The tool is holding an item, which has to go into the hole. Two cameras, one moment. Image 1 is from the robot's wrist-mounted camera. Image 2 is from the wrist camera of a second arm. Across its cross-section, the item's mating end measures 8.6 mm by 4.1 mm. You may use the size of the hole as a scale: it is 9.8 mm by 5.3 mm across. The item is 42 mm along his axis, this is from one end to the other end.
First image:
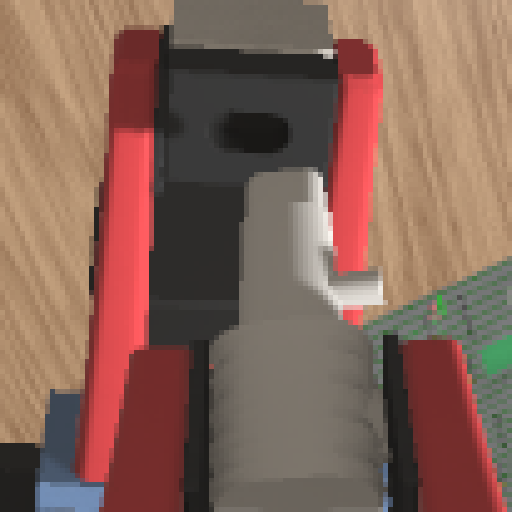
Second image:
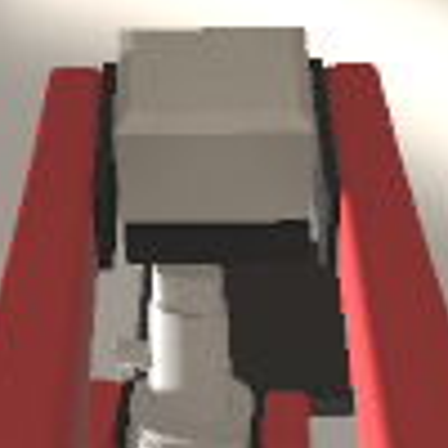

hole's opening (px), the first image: [249, 133]
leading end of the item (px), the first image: [284, 182]
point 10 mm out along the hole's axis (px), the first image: [250, 177]
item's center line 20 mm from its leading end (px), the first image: [290, 324]
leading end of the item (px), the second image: [187, 268]
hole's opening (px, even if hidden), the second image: [216, 213]
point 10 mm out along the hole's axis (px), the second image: [217, 263]
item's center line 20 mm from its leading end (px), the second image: [190, 381]
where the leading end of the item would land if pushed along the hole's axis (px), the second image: [183, 211]
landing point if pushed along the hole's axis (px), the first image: [280, 132]
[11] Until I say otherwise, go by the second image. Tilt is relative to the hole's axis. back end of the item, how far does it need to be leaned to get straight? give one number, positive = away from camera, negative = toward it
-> +14°
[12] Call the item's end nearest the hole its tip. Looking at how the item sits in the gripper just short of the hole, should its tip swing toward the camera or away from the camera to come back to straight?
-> Its tip should swing 14° toward the camera.
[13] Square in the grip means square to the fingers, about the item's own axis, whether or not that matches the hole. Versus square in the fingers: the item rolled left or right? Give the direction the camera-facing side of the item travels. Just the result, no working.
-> left
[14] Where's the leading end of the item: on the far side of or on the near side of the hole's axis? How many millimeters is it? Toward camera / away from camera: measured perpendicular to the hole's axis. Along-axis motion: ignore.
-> 0.4 mm to the far side
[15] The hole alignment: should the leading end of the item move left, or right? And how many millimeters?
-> 3.7 mm right
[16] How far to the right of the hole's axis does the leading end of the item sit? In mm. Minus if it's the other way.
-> -3.7
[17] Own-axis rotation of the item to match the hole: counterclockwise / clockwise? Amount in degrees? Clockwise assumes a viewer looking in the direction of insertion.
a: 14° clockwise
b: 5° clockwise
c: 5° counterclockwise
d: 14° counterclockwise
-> a
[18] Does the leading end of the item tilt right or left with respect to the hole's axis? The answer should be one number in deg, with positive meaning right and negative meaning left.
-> 1
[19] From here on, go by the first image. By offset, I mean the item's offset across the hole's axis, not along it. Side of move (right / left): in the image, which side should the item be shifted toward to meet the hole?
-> Left
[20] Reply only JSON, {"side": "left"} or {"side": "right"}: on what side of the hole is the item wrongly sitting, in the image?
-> {"side": "right"}
